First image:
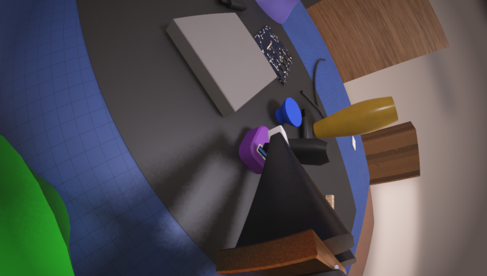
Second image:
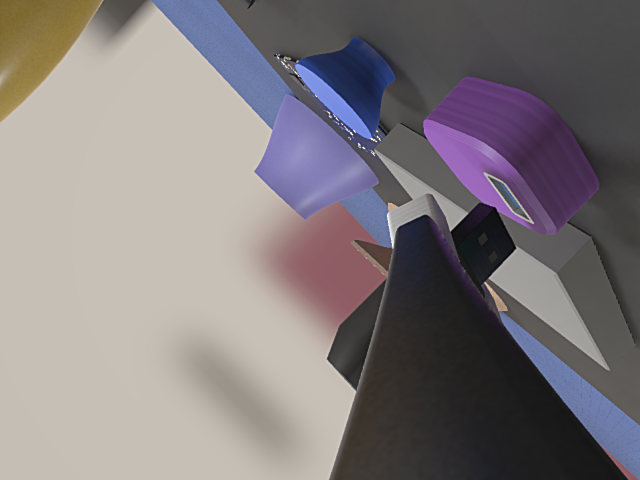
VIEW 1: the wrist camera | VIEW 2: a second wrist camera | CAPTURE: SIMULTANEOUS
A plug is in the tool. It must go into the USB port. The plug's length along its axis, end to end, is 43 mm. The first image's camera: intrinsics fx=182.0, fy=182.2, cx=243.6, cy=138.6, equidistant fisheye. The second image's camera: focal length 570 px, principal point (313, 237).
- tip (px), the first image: (267, 150)
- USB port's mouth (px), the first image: (263, 153)
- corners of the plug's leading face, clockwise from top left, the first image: (264, 142), (272, 153), (270, 159), (261, 147)
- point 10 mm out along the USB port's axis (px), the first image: (275, 150)
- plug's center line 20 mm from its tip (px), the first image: (293, 151)
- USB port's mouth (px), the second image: (509, 198)
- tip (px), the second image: (498, 225)
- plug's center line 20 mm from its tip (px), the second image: (430, 295)
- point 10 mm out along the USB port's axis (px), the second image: (473, 235)
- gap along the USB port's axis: 5.1 mm
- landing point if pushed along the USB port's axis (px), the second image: (516, 206)
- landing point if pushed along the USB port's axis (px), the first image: (261, 152)
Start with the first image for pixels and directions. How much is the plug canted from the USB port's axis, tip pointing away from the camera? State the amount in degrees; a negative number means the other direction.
0
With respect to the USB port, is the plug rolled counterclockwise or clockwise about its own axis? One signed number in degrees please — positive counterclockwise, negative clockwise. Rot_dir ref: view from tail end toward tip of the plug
1
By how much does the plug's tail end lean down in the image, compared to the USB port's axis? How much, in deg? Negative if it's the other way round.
12
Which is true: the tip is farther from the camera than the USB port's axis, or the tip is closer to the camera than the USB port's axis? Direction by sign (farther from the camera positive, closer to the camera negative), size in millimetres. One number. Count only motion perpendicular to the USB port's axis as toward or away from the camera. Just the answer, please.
-2.1
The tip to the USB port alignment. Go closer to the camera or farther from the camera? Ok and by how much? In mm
2.1 mm farther
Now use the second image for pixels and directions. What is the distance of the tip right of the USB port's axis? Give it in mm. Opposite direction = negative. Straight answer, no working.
2.1
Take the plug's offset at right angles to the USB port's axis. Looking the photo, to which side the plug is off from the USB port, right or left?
Right
